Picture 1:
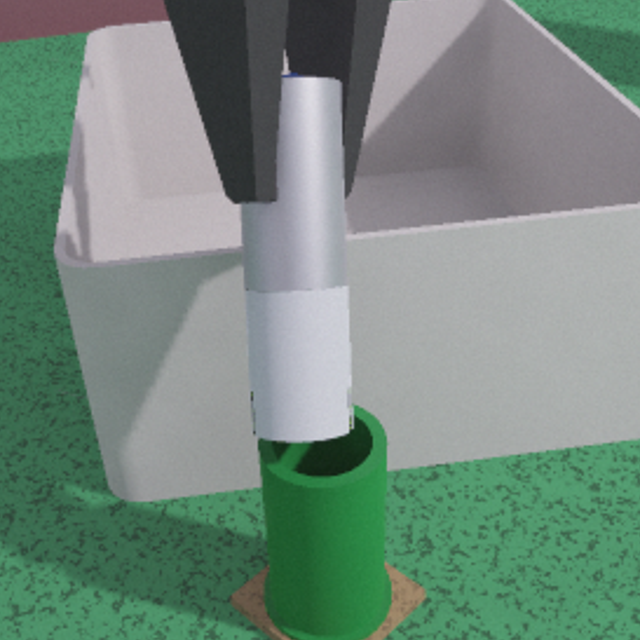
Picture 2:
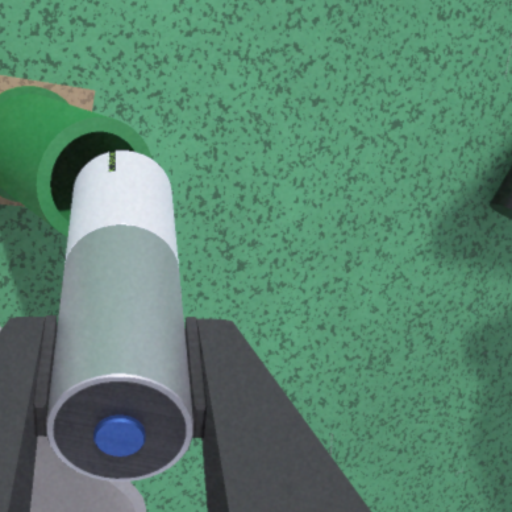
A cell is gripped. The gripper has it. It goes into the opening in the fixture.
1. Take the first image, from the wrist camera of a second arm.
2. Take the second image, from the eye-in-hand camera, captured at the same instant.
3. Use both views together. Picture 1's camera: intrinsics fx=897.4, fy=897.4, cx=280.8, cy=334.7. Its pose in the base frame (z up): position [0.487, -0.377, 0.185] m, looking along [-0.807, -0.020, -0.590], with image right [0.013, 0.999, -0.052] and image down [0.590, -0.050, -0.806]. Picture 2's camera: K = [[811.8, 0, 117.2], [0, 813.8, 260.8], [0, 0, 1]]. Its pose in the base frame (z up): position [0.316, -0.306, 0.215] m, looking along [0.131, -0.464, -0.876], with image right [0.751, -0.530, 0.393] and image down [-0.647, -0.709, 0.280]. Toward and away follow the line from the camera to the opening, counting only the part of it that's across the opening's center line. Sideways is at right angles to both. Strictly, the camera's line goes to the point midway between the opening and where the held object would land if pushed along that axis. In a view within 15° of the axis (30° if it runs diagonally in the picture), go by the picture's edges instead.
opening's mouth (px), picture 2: (97, 181)
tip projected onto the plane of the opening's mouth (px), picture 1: (303, 447)
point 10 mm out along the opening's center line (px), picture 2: (115, 190)
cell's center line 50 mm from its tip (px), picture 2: (120, 343)

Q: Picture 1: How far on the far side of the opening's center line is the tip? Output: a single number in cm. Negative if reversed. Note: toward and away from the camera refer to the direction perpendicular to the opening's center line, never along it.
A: -0.2
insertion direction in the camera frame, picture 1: [0.05, 0.81, 0.59]
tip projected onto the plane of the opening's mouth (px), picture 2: (113, 190)

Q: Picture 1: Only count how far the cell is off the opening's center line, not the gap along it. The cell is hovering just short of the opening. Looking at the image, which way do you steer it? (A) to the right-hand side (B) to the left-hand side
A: A

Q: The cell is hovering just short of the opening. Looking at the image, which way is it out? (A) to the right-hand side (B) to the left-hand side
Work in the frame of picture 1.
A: B
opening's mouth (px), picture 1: (322, 441)
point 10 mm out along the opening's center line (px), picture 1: (321, 405)
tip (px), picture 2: (122, 194)

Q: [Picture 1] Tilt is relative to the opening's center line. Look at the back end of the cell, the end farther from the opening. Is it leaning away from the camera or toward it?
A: Away
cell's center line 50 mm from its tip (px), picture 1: (291, 186)
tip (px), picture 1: (302, 430)
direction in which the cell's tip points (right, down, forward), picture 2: [0.01, -0.55, 0.84]

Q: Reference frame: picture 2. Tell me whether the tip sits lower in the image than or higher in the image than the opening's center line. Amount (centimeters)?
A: 0.0 cm
